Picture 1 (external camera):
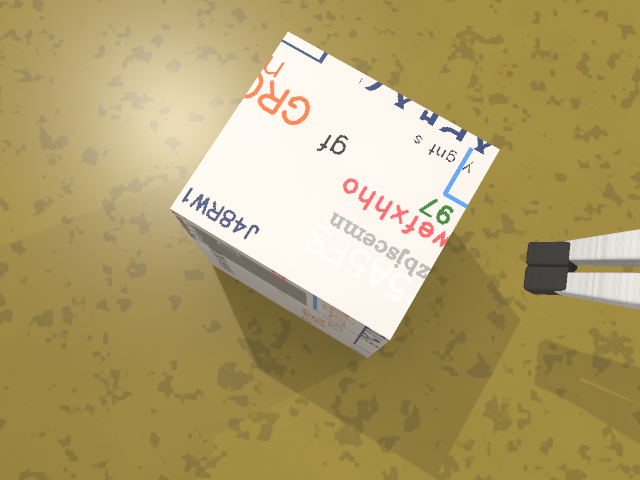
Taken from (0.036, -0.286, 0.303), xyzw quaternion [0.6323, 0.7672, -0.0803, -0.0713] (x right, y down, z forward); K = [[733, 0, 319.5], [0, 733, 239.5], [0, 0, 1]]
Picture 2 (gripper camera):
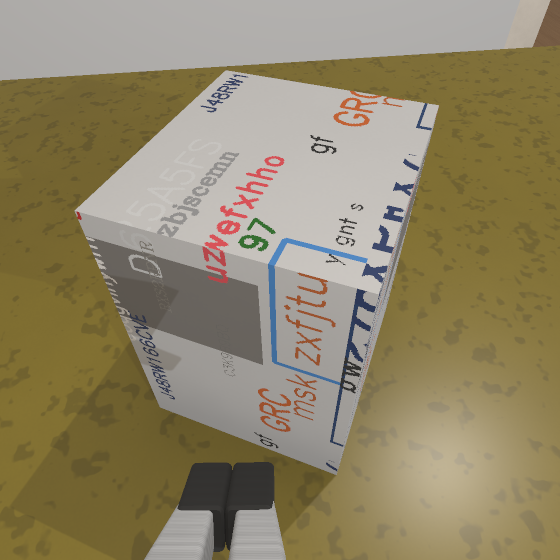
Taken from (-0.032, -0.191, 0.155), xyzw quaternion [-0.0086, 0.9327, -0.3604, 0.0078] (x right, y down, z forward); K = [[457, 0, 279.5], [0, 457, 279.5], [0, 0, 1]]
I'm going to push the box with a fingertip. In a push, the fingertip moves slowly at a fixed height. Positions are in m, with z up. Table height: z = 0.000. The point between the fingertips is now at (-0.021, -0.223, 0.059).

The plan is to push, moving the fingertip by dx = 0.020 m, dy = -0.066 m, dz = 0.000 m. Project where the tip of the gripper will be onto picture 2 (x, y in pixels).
(186, 251)

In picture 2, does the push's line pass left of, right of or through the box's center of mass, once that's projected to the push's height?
Left of it

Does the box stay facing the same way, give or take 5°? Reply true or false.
false

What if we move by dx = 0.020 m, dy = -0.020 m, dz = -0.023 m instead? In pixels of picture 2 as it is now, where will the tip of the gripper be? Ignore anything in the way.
(172, 432)

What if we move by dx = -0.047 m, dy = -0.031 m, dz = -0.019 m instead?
(417, 393)
